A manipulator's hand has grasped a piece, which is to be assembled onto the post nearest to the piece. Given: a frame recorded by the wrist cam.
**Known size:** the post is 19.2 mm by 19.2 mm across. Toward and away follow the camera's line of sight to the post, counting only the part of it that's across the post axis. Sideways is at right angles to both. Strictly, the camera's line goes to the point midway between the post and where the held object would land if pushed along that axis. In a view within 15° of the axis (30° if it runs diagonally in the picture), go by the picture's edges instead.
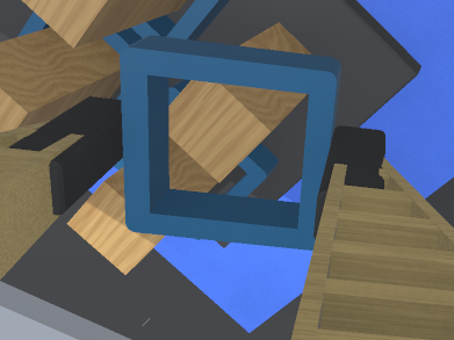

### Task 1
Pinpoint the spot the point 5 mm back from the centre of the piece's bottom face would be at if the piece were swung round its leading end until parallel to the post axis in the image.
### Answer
(227, 146)
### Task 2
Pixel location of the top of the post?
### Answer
(211, 127)
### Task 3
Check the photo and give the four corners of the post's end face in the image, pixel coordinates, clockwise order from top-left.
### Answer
(202, 66), (271, 132), (219, 182), (154, 122)
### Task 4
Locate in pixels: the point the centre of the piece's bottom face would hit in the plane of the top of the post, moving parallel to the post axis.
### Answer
(250, 125)
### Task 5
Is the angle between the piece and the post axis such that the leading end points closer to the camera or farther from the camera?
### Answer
farther
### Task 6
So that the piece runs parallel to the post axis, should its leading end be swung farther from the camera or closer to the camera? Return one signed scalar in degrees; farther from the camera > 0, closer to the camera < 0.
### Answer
-9
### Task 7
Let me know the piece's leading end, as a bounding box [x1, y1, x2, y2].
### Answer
[143, 33, 342, 224]
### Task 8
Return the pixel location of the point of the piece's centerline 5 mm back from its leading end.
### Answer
(232, 146)
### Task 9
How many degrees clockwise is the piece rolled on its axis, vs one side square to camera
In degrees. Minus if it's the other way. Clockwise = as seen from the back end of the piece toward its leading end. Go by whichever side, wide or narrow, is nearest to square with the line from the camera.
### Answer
-27
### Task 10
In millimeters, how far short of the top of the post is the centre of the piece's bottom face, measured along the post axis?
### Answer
4.5 mm
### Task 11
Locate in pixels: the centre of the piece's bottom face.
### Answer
(240, 135)
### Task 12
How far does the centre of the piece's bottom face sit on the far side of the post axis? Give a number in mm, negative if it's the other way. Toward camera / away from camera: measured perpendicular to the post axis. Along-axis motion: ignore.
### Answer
-7.6
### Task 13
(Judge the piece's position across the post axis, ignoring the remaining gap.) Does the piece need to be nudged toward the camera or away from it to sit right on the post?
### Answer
Away from it
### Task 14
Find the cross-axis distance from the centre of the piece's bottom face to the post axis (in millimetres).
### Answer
9.1 mm
